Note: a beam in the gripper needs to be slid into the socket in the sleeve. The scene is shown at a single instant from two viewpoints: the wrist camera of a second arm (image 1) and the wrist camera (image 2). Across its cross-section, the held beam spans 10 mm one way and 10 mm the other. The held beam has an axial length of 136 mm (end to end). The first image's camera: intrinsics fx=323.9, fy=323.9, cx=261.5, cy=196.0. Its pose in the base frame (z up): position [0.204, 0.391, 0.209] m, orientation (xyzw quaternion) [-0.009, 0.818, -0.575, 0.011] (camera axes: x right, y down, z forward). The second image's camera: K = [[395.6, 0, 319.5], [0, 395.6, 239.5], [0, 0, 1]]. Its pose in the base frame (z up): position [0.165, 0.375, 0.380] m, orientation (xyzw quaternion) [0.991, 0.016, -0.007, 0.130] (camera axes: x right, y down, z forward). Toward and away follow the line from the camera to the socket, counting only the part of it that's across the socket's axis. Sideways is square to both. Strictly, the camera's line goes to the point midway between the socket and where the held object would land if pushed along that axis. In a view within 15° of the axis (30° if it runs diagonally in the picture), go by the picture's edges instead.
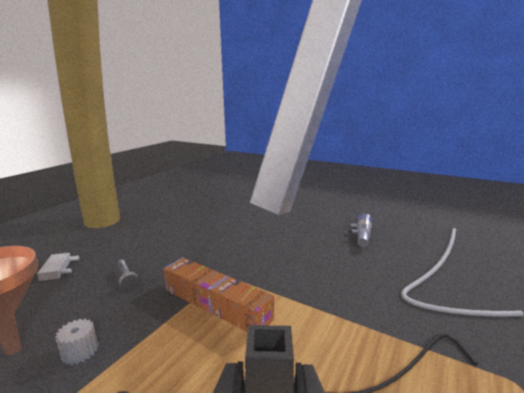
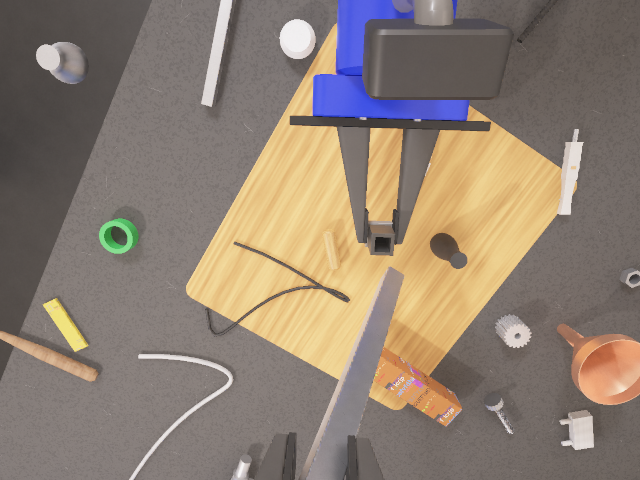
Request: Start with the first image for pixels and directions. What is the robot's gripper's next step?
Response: Swing the beam's tail end 17° left and 6° towards the camera, pivoting on its leading end. Roll it 26° counterclockwise, as seen from its tail end. Shift the beam 4 mm towards the camera. Then slide it straight in.
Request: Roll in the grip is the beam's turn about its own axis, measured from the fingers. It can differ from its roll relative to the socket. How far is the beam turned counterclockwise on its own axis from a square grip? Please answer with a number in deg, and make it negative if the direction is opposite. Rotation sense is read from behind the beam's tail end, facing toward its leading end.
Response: -25
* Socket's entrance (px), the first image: (269, 339)
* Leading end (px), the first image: (270, 207)
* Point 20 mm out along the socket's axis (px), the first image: (269, 287)
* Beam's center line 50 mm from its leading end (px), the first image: (325, 36)
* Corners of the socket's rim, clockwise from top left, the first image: (254, 329), (284, 329), (285, 352), (253, 351)
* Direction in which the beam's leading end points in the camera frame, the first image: [-0.30, 0.94, 0.19]
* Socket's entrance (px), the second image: (382, 244)
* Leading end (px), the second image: (392, 277)
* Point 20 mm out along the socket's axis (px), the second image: (386, 254)
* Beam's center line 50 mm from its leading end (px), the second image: (374, 328)
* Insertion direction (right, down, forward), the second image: [0.02, -0.30, 0.95]
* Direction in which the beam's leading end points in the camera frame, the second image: [0.32, -0.37, 0.87]
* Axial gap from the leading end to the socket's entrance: 45 mm
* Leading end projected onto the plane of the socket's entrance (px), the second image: (382, 250)
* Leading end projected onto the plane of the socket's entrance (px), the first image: (269, 331)
